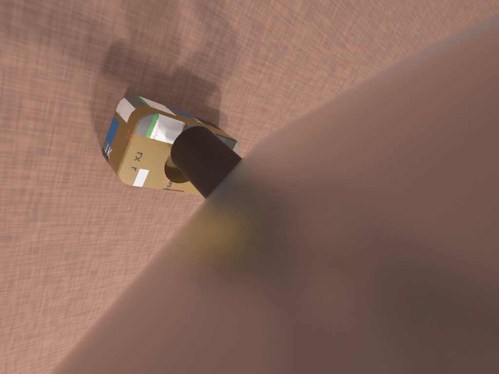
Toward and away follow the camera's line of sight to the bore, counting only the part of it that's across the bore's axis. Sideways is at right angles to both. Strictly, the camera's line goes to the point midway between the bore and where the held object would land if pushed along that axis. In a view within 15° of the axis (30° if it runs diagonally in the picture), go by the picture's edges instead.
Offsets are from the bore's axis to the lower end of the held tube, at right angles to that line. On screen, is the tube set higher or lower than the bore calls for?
higher

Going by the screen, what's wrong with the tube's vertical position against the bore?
It's high

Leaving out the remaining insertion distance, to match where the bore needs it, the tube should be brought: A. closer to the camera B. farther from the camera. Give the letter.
B

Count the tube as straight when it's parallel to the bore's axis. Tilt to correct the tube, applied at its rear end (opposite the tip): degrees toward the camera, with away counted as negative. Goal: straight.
4°

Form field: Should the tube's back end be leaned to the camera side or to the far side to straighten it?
The back end should be leaned 4° to the camera side.
